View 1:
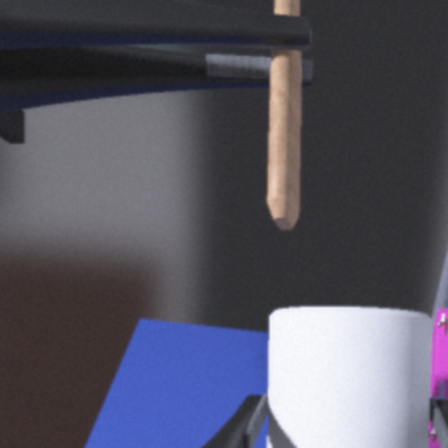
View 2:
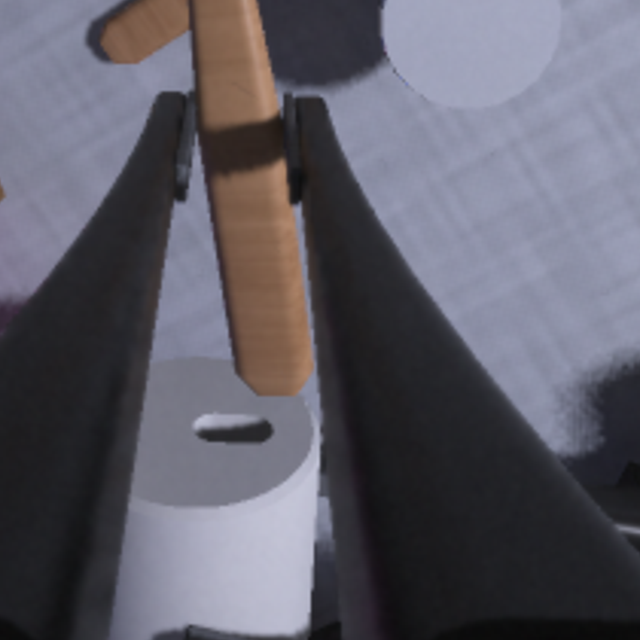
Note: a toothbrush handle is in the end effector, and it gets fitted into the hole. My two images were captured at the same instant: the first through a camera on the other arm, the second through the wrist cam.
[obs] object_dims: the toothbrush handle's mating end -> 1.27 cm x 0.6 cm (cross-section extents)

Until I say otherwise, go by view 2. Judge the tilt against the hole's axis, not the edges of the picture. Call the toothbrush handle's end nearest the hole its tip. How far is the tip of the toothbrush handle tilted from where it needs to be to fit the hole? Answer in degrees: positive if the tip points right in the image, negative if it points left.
+9°

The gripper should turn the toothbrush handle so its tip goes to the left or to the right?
So the tip goes to the left.

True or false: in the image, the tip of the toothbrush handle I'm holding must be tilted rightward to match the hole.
False

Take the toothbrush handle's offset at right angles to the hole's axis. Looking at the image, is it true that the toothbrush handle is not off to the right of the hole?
No

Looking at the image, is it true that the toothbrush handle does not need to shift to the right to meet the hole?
Yes

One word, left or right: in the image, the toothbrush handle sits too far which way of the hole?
right

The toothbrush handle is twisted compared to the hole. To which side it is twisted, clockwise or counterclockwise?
Clockwise

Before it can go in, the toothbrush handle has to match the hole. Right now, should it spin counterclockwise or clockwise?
counterclockwise

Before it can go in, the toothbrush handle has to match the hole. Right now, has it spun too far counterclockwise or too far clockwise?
clockwise

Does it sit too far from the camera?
No.

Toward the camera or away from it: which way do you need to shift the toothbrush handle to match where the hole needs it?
Away

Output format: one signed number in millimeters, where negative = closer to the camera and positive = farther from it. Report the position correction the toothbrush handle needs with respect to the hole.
17.2

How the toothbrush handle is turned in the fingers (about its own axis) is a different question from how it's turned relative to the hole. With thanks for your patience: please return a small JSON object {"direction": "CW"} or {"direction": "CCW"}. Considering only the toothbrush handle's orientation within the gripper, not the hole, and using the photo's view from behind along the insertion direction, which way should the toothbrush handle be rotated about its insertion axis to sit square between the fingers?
{"direction": "CCW"}

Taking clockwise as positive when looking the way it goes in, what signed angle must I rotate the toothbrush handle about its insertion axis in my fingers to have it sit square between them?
-12°
